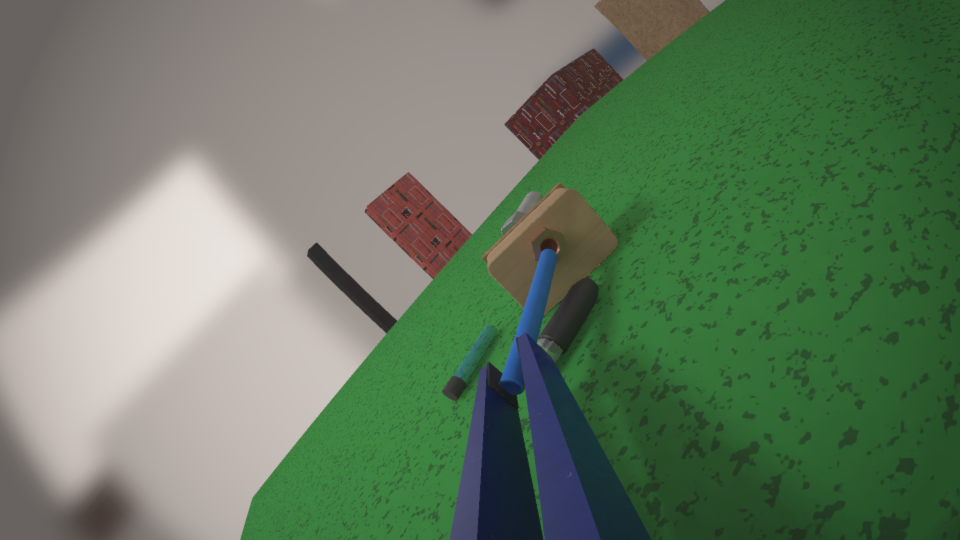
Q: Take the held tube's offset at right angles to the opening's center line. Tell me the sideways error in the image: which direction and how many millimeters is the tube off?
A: Left, 0.9 mm
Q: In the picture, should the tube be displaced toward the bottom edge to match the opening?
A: No
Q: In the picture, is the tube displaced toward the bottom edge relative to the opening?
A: Yes
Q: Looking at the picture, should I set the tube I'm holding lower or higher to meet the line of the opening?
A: higher
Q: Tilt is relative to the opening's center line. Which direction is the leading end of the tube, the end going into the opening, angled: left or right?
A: right
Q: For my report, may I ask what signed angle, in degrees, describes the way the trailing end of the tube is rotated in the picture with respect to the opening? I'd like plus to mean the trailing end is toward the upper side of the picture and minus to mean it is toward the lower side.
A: -20°
